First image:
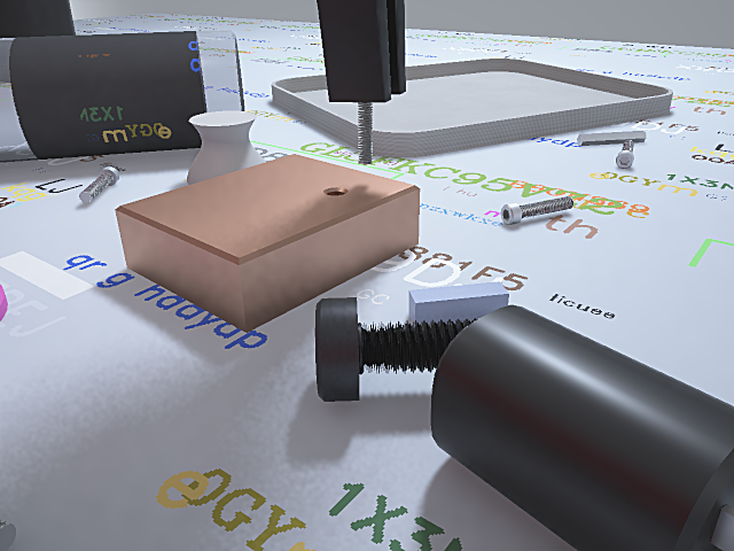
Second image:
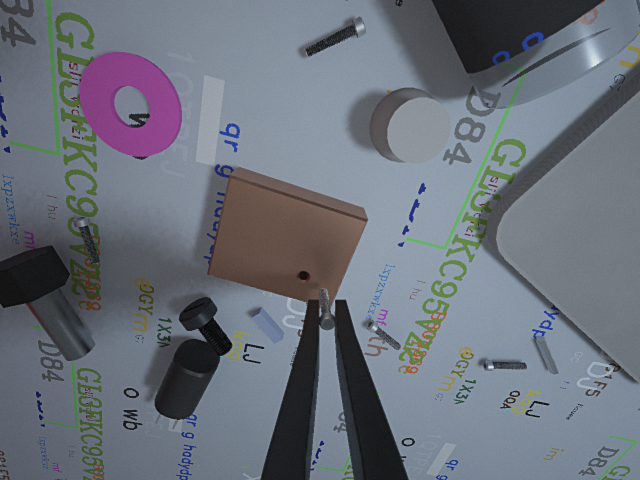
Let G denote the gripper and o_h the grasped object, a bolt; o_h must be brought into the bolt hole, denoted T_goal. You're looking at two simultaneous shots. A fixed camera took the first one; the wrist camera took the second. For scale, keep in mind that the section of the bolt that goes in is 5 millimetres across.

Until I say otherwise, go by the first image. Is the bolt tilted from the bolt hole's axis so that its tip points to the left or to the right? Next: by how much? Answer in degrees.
Left, 1°

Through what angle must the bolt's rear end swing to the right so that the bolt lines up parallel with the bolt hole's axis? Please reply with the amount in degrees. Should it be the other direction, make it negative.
-1

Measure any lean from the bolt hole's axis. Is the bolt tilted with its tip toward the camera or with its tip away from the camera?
It's tilted 4° with its tip toward the camera.

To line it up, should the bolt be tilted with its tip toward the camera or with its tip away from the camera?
Tilt it 4° with its tip away from the camera.

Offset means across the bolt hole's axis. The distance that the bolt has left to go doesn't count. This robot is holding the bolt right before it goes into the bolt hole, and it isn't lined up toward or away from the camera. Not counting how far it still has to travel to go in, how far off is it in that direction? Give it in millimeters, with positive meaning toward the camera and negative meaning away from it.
-7.9 mm

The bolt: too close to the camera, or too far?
Too far
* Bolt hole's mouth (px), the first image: (335, 191)
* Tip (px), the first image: (365, 163)
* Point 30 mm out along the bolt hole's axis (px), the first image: (332, 97)
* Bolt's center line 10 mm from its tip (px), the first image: (365, 132)
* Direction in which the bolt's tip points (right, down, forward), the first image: [0.00, 0.92, 0.39]
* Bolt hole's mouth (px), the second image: (303, 276)
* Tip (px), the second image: (323, 291)
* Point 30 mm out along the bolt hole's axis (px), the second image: (300, 307)
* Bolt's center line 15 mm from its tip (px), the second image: (325, 307)
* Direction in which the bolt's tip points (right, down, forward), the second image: [-0.07, -0.39, 0.92]
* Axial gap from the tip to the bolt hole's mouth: 6.7 mm
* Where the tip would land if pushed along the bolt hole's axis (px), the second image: (323, 285)
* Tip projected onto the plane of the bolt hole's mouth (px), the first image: (365, 182)

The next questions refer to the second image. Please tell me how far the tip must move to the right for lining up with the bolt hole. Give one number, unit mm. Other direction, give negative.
-11.6
